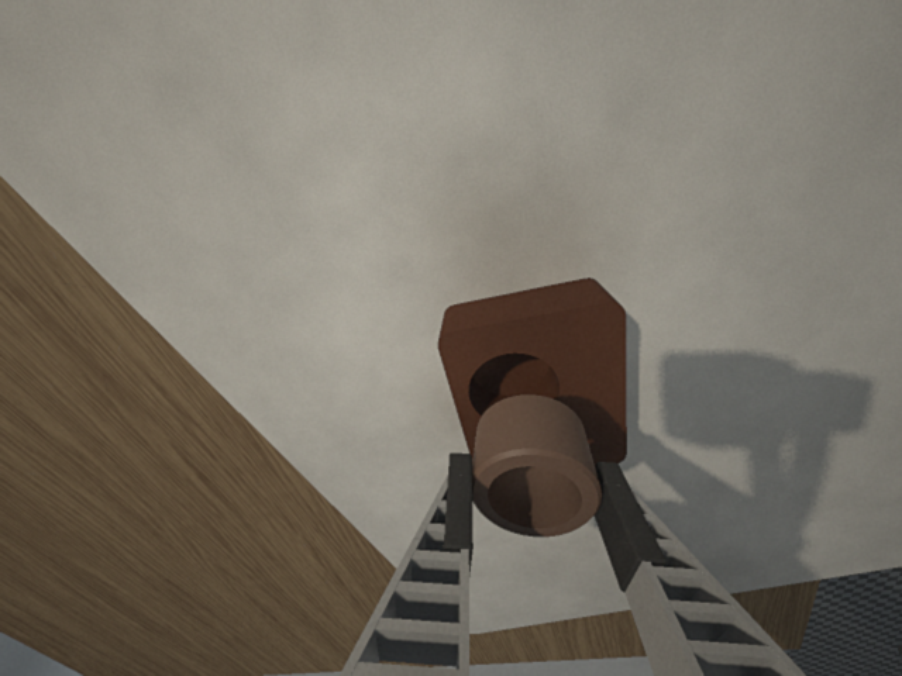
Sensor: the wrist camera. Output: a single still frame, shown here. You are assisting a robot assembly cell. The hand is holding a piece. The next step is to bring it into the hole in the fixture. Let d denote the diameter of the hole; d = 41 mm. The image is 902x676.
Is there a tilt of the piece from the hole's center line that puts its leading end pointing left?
No
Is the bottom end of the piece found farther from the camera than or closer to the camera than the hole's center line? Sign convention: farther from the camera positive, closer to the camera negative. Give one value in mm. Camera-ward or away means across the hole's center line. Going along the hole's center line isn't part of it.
-4
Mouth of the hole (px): (513, 391)
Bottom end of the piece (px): (529, 437)
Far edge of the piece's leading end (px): (535, 474)
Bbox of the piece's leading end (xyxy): [476, 394, 584, 474]
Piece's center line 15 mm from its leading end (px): (531, 471)
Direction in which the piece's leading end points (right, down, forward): [0.16, -0.46, 0.88]
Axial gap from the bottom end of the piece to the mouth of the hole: 33 mm
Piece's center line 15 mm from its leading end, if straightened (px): (535, 471)
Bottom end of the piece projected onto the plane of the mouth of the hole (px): (519, 383)
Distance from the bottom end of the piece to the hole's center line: 5 mm
